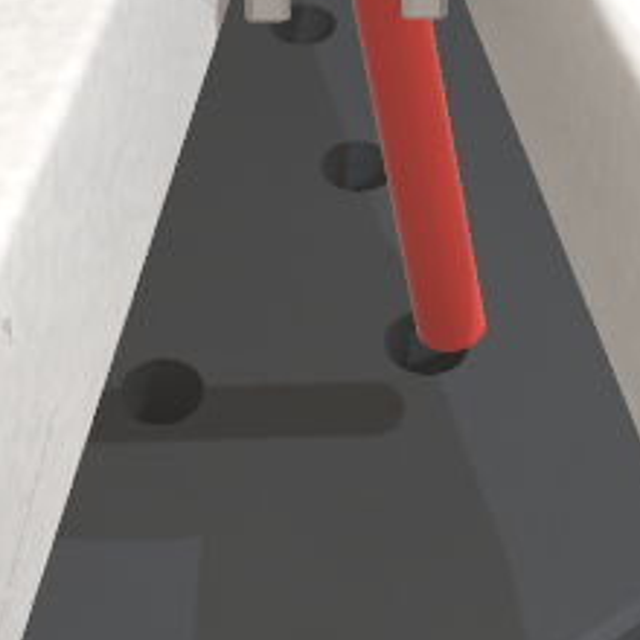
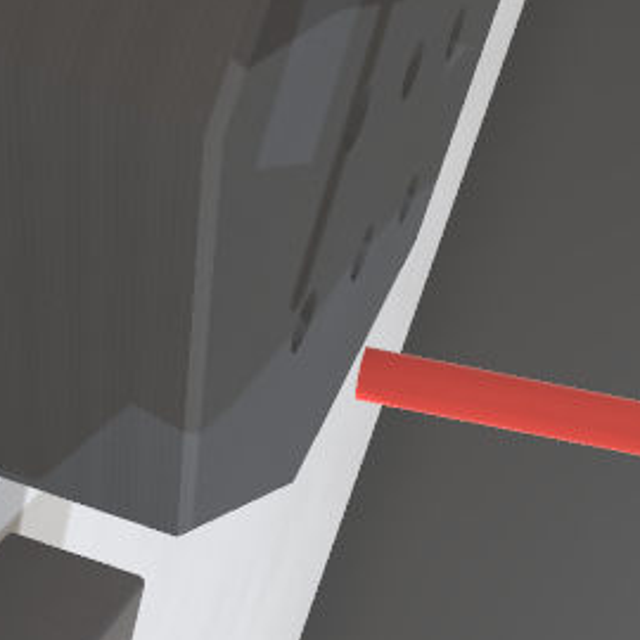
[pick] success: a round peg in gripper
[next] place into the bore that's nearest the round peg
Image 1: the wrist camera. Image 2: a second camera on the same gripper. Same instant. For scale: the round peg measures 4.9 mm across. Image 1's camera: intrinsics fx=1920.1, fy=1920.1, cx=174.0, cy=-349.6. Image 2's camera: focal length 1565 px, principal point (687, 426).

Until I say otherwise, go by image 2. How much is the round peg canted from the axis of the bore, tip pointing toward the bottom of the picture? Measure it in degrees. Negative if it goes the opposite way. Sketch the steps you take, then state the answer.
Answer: Tip at (361, 373)
20 mm back along its center line: (581, 416)
If it were straight, that would be at (572, 447)
The difference has a component of 32.0 px toward the top of the picture
At about 11.03 px/mm, that's 32.0 / 11.03 = 2.9 mm
Its rear end leans asin(2.9 / 20) = 8° that way, so its tip points toward the bottom of the picture
Answer: 8

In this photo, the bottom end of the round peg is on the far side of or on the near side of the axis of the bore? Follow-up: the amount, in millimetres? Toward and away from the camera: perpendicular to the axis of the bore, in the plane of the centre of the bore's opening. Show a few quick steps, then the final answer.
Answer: Image 2: tip at (361, 373), bore at (303, 321)
Image 1: tip at (450, 326), bore at (426, 342)
Let g be the gap along the axis, d the offset away from image 2's camera, and s the offset downward in image 2
s ≈ 2.7 mm
In image 2 it looks 6.2 mm out along the axis: 0.98 g + 0.18 d = 6.2
In image 1 it looks 1.1 mm out along the axis: 0.7 g + 0.7 d - 0.13 s = 1.1
Solving: g = 7.3 mm, d = -5.2 mm
Answer: Near side, 5.2 mm

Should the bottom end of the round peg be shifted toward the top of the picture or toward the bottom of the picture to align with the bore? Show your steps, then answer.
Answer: Tip at (361, 373), bore at (303, 321)
Gap along the axis ≈ 7.3 mm
Pushed straight in, it lands at (284, 345)
Its miss has a component of 29.5 px toward the bottom of the picture
Scale that way ≈ 11.0 px/mm
Offset = 29.5 / 11.0 = 2.7 mm
Answer: Up
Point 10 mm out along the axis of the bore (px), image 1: (425, 240)
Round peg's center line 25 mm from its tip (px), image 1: (396, 32)
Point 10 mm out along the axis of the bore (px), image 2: (406, 357)
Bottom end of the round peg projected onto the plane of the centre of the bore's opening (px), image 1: (451, 401)
